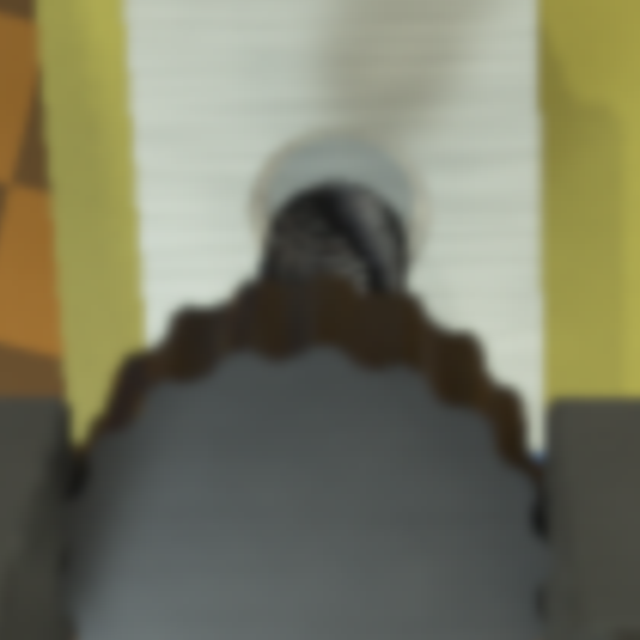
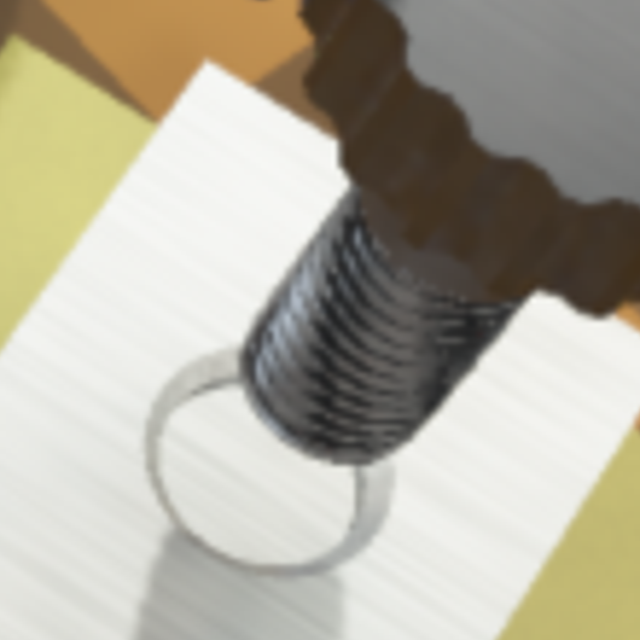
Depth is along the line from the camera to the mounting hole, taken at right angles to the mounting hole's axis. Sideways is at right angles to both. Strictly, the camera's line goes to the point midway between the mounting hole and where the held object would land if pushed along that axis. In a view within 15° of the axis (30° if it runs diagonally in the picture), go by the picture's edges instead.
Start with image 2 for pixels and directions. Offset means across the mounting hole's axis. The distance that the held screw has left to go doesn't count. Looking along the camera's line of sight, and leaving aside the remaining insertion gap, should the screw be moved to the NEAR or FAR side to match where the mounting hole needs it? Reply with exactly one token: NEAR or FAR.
NEAR
